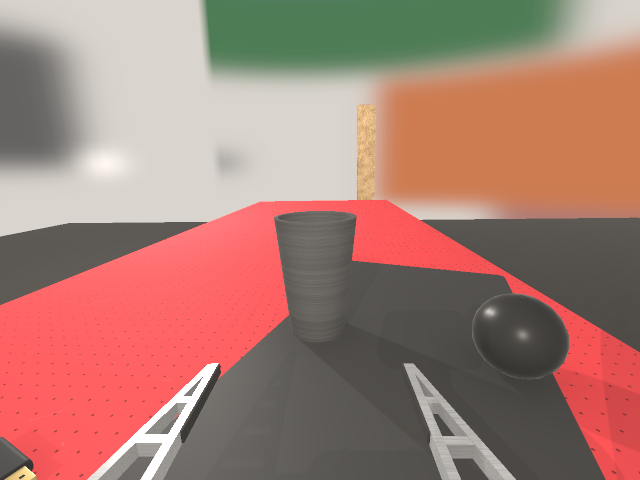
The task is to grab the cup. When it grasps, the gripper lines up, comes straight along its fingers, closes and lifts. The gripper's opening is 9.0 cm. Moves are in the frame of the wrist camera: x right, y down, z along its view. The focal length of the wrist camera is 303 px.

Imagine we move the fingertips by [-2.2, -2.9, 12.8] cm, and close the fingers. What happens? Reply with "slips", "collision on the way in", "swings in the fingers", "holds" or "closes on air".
collision on the way in

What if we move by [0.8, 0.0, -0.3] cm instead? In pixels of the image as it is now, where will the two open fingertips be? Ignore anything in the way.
[234, 371] and [419, 371]

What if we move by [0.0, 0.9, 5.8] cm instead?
[248, 345] and [378, 345]

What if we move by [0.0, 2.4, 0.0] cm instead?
[220, 415] and [401, 416]

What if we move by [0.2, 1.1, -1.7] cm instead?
[211, 409] and [415, 409]

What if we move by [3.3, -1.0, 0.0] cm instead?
[287, 347] and [468, 347]

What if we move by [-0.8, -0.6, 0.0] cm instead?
[204, 357] and [385, 356]

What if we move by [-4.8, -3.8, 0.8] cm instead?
[134, 290] and [303, 288]
